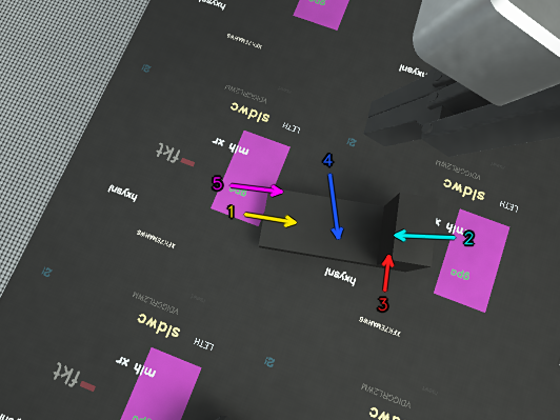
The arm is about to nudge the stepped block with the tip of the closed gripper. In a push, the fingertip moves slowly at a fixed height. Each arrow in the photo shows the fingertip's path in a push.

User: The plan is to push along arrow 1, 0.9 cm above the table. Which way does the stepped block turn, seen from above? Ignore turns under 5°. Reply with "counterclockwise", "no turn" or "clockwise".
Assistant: no turn

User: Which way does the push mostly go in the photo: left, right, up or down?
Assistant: right

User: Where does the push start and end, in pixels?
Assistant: From (245, 214) to (294, 222)
